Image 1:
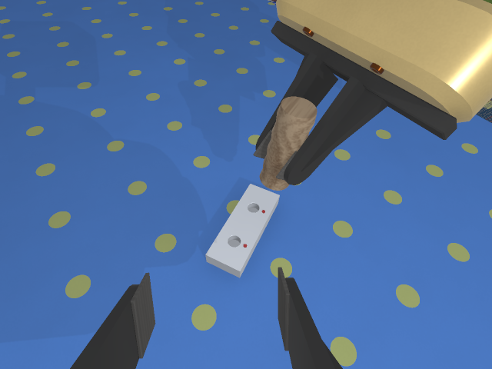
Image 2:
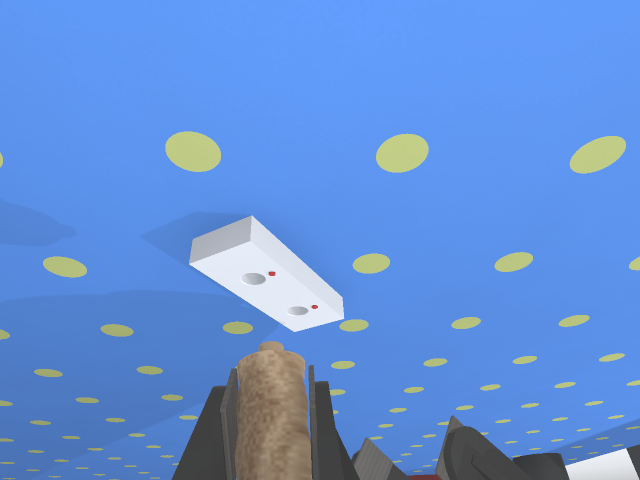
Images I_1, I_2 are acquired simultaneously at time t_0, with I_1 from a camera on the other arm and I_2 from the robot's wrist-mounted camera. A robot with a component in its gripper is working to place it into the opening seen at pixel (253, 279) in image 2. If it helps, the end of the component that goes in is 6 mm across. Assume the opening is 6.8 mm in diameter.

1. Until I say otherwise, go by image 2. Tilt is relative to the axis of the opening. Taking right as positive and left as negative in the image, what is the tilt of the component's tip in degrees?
-3°
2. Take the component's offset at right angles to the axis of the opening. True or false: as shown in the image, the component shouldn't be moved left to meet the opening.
False
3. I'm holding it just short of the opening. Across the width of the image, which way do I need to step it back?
To the left.
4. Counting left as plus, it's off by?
-5.2 mm
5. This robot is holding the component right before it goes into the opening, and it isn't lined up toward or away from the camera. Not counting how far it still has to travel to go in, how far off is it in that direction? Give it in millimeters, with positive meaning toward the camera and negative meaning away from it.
+7.0 mm
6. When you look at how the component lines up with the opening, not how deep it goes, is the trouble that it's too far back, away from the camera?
No
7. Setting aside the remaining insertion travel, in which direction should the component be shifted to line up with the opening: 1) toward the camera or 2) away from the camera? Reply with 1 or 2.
2
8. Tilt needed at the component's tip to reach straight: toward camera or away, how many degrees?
Toward, 6°
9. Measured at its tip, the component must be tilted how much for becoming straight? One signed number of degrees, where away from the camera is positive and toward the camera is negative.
-6°
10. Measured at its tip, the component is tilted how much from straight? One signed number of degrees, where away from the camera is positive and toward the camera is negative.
+6°
